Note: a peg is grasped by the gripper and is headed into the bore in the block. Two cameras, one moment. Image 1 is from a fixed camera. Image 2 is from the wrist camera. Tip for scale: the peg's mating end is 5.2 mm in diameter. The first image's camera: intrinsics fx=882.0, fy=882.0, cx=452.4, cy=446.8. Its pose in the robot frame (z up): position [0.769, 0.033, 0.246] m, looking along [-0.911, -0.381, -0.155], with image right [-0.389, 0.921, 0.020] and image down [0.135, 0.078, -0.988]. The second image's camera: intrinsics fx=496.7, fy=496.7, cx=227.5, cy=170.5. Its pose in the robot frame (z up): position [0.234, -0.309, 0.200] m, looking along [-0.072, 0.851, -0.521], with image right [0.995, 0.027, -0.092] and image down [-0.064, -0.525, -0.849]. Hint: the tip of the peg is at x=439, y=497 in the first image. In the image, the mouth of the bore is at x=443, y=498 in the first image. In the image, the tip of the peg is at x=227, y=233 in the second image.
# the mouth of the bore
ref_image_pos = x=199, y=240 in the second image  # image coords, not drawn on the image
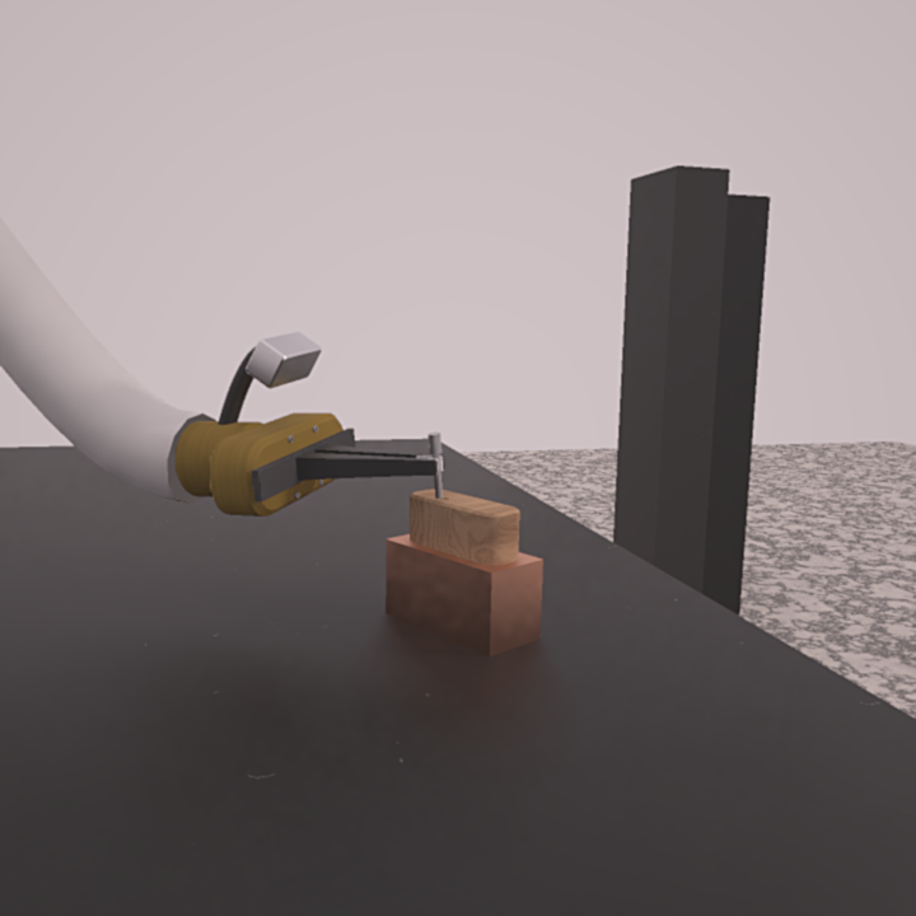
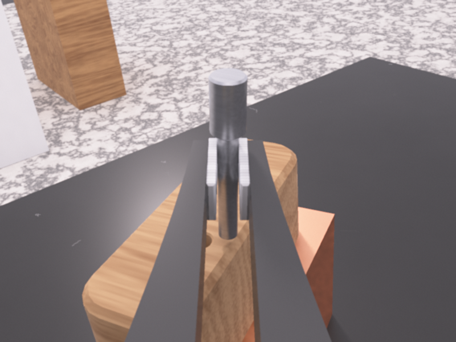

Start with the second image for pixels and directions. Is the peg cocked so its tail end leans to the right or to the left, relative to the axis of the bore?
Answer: Right
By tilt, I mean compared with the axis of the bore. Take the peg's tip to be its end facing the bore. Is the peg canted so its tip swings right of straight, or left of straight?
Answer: Left
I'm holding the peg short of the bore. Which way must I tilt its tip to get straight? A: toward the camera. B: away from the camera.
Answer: A
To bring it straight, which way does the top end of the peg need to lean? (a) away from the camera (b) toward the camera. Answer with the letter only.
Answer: a
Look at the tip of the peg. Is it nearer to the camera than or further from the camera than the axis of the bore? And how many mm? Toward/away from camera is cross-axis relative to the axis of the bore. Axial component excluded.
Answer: Nearer, 1.3 mm
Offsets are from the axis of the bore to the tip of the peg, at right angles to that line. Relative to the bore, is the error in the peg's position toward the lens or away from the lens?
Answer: Toward the lens
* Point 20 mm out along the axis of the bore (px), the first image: x=444, y=470
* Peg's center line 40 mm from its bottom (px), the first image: x=434, y=441
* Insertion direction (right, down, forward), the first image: [-0.02, 0.99, 0.15]
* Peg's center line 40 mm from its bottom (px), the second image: x=227, y=97
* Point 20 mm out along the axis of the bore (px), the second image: x=190, y=178
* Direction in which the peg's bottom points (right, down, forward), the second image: [0.00, 0.82, 0.57]
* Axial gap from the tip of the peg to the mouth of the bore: 2.0 mm
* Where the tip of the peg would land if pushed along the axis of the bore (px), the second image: x=228, y=239
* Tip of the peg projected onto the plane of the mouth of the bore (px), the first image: x=439, y=500
